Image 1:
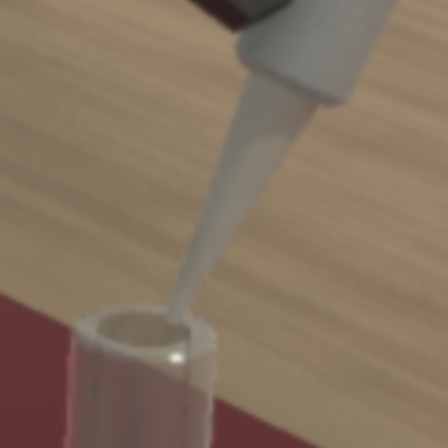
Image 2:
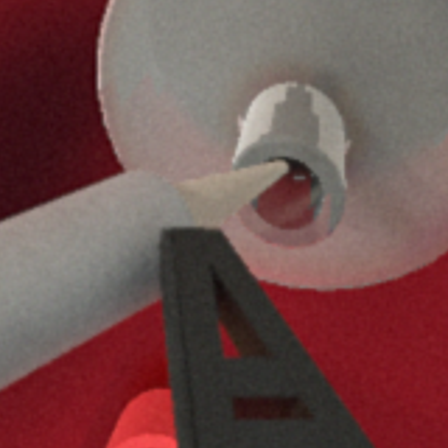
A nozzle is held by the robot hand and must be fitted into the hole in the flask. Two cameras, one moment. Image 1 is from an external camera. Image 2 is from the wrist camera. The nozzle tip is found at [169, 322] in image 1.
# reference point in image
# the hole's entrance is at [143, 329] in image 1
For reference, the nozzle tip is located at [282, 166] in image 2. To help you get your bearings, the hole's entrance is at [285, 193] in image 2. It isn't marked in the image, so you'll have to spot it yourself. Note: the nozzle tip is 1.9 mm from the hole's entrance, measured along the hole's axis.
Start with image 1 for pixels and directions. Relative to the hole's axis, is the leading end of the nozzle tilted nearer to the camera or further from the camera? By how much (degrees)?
15.1° nearer

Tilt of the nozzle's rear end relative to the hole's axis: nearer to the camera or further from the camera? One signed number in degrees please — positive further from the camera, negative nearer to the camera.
15.1

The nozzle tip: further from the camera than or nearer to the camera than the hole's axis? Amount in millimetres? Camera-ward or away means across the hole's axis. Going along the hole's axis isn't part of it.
3 mm nearer

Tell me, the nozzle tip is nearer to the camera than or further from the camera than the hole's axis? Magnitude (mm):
3 mm nearer

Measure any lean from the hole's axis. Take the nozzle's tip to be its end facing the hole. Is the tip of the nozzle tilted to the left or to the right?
The tip is tilted to the left.

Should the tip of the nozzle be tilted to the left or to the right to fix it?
The tip should be tilted to the right.
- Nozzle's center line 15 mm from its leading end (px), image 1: [254, 149]
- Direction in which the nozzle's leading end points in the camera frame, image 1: [-0.43, 0.90, 0.08]
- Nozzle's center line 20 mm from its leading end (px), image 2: [159, 225]
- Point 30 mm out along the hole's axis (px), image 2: [266, 343]
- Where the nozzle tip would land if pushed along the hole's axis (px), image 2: [283, 160]
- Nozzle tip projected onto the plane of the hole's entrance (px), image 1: [168, 344]

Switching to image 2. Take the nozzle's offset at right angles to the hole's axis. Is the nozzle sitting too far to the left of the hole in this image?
Yes

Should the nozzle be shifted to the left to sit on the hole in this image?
No
